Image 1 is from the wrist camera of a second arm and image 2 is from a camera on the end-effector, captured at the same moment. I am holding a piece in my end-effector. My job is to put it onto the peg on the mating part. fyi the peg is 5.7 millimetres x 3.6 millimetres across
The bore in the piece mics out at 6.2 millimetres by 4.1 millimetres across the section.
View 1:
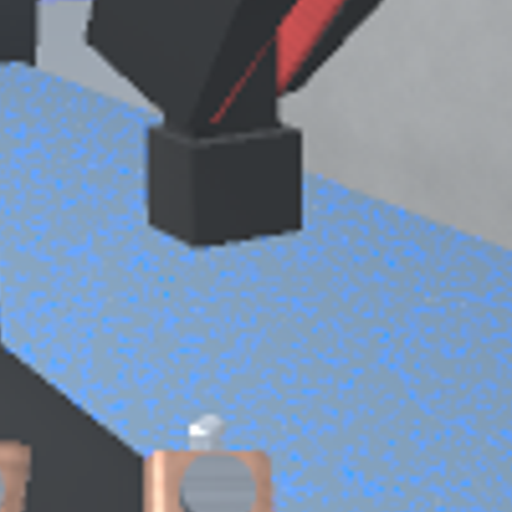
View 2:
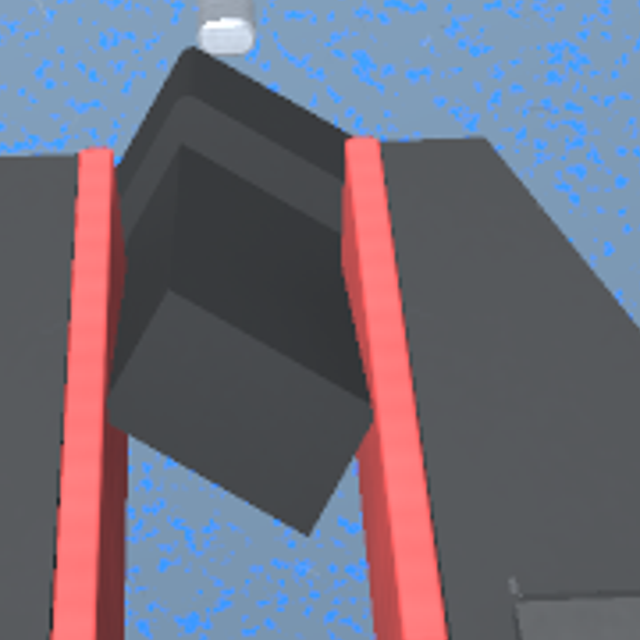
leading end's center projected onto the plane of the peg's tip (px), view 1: (209, 422)
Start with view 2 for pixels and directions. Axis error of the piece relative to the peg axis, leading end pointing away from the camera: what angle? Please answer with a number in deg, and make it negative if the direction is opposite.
6
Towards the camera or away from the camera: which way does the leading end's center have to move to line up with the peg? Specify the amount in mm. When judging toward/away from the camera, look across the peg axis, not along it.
0 mm
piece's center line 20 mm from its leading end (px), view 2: (235, 281)
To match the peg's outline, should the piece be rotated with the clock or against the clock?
against
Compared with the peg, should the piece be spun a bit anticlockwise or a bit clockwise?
anticlockwise
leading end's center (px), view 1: (224, 227)
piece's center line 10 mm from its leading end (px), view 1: (222, 152)
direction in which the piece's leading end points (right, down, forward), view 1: [0.02, 0.99, 0.15]
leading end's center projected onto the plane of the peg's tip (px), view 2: (227, 41)
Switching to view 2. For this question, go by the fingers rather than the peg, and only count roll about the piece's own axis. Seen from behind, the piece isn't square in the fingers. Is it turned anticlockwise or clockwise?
clockwise
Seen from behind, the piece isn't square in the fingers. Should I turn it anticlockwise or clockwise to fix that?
anticlockwise
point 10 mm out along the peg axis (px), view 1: (213, 352)
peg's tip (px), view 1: (207, 422)
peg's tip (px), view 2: (227, 39)
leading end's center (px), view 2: (233, 171)
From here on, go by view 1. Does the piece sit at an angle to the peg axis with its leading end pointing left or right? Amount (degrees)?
6 degrees right
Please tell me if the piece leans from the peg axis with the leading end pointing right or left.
right
